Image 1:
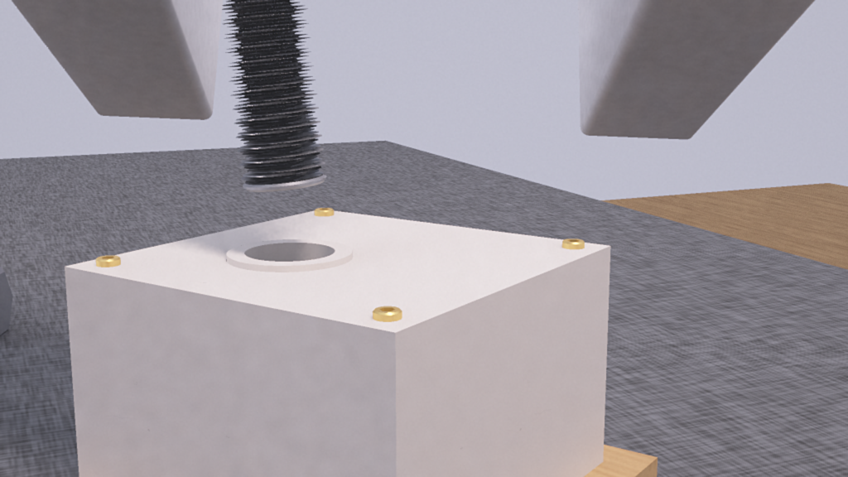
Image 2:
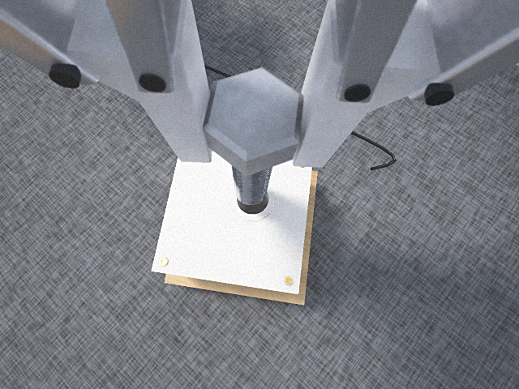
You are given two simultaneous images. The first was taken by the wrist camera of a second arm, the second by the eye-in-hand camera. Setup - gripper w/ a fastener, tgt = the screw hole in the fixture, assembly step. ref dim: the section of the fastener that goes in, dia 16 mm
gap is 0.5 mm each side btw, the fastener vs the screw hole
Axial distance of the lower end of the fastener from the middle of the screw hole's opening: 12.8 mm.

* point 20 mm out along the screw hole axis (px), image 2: (249, 188)

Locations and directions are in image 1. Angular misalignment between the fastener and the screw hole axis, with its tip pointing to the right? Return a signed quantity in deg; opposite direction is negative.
5
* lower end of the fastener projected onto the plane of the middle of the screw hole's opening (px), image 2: (252, 196)
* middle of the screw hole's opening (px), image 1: (289, 251)
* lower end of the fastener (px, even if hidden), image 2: (251, 190)
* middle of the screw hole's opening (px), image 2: (252, 198)

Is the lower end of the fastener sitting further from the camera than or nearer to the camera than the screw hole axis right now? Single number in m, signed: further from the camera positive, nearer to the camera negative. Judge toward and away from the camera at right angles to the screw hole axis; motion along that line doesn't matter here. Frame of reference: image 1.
-0.001
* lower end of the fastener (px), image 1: (285, 185)
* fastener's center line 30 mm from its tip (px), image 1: (265, 21)
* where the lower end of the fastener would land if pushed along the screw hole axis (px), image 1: (286, 252)
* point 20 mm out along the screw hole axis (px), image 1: (287, 146)
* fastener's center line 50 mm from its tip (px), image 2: (253, 142)

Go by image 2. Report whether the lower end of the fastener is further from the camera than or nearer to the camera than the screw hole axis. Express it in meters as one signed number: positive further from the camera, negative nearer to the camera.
0.001

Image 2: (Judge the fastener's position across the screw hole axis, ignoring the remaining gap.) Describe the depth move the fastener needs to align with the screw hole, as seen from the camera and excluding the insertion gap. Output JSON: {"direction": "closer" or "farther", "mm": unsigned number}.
{"direction": "closer", "mm": 1}
